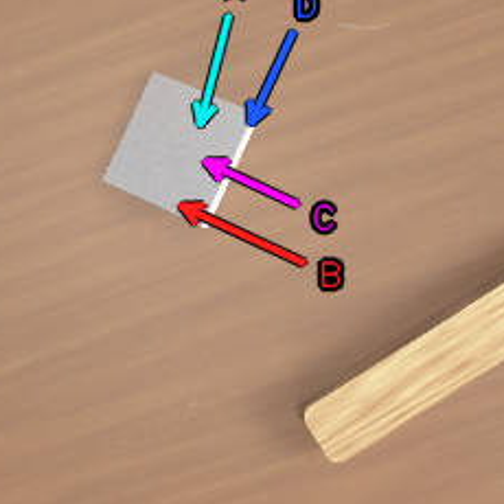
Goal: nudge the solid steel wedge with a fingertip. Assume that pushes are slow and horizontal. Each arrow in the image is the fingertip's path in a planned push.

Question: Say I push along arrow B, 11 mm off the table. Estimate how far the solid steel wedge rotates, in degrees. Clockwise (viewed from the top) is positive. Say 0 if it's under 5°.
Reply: 29
